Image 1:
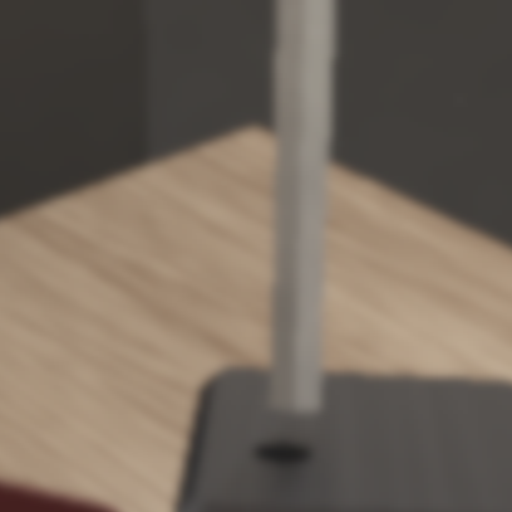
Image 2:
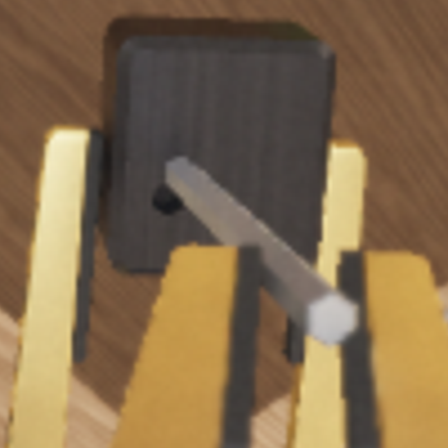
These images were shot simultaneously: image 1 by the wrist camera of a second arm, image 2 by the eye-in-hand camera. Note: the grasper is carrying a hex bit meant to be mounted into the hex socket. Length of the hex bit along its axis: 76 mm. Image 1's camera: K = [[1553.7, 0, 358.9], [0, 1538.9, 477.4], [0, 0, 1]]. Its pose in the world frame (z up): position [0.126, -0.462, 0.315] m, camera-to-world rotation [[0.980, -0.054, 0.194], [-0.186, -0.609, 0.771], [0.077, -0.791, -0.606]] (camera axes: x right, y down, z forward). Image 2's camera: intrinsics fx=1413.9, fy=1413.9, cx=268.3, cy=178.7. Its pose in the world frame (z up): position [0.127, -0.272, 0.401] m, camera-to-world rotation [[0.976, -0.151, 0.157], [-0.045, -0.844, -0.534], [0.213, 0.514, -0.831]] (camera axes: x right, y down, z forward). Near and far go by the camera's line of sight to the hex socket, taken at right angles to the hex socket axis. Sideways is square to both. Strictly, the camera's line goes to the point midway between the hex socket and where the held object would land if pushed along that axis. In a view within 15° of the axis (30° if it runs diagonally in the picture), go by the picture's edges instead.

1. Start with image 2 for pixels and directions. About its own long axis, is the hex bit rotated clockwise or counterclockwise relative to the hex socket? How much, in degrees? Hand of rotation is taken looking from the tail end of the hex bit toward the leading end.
Unclear from this view: somewhere between 16° clockwise and 16° counterclockwise. I'd look again from closer, or from another side.
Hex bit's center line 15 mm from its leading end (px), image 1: (300, 211)
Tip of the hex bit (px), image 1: (295, 409)
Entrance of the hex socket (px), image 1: (282, 452)
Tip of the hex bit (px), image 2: (179, 172)
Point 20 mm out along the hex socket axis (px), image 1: (293, 185)
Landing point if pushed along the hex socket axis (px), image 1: (293, 433)
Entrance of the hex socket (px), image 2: (169, 198)
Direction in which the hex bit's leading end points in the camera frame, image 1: [-0.04, 0.96, 0.27]
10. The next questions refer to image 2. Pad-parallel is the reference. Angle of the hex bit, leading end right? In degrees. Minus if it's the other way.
-13
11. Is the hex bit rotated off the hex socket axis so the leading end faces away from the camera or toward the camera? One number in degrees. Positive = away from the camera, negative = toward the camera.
+7
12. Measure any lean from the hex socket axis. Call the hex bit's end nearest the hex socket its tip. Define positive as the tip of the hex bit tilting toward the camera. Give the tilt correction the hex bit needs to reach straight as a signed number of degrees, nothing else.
7
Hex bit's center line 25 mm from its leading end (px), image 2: (214, 206)
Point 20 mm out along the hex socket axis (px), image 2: (196, 248)
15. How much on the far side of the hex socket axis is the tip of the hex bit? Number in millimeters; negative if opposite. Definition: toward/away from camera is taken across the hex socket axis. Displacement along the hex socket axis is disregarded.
-3.0
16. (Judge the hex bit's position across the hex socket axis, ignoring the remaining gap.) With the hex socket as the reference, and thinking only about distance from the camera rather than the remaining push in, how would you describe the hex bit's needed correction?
Further from the camera
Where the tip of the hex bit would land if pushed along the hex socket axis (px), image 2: (177, 168)
